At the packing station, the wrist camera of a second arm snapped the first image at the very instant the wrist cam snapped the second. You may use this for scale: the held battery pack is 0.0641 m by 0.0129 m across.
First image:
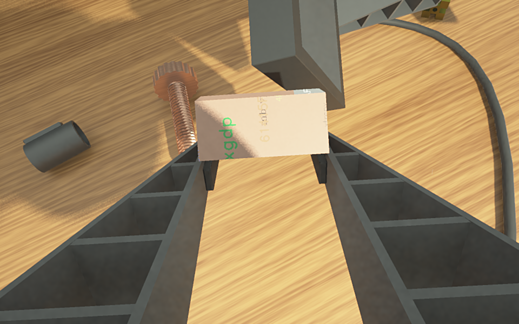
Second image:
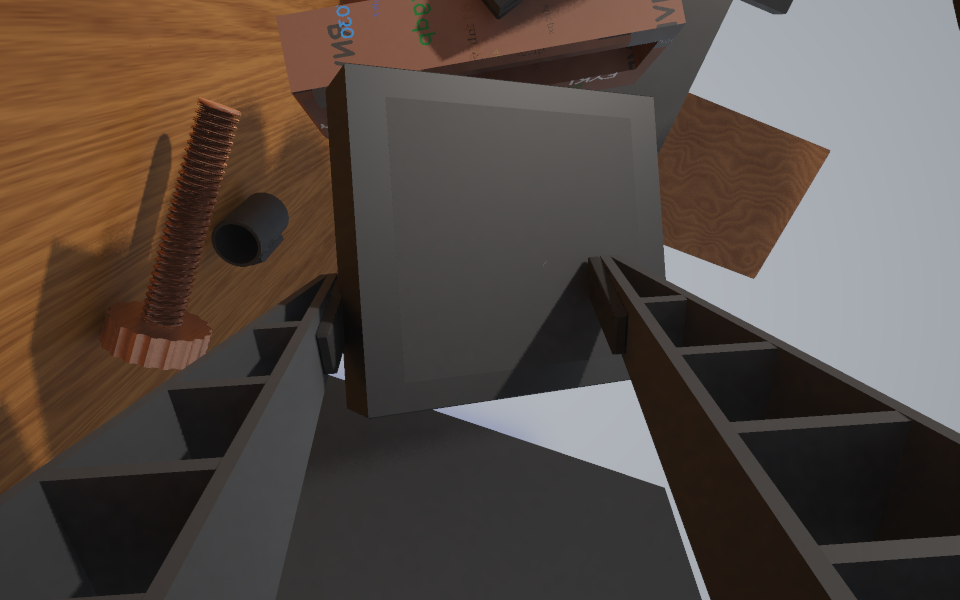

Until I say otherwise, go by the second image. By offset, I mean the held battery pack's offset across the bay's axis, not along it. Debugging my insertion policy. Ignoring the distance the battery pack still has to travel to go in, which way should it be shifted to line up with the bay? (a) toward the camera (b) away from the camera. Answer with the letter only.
b
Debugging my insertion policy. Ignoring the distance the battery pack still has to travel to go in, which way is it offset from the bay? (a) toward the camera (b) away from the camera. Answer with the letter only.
a
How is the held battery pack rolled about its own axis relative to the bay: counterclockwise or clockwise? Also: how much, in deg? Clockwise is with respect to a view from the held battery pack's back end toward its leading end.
clockwise, 24°
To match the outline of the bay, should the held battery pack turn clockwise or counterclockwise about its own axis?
counterclockwise
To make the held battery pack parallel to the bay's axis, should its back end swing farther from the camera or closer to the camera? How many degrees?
farther, 1°
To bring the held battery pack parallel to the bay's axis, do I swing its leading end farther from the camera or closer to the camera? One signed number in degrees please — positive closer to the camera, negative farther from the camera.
1
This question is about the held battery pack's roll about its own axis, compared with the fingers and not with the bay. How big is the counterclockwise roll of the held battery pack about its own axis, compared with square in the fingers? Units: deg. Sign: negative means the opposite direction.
-27
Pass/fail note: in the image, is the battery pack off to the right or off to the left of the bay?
Off to the right
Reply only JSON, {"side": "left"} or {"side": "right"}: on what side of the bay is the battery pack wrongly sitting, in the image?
{"side": "right"}
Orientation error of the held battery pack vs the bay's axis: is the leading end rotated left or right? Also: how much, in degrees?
right, 7°
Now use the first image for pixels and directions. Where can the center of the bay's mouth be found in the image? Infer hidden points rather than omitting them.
(274, 110)
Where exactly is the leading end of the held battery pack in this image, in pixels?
(308, 91)
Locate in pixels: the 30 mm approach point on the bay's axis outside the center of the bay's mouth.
(269, 25)
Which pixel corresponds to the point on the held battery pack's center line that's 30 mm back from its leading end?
(302, 11)
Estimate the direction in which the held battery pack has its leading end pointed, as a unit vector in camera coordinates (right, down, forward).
[0.05, 0.99, -0.11]
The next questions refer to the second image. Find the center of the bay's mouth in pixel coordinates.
(493, 83)
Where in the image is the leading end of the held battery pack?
(501, 92)
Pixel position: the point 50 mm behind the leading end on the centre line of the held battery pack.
(518, 354)
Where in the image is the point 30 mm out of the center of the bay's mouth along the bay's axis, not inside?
(520, 223)
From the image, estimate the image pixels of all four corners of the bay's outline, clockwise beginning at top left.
(329, 99), (658, 41), (635, 69), (342, 122)
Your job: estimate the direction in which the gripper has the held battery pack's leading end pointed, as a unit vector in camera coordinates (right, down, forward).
[-0.07, -1.00, 0.00]
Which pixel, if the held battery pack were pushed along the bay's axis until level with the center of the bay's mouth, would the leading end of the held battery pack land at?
(495, 61)
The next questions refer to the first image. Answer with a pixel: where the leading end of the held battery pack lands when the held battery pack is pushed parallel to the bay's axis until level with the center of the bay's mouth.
(309, 108)
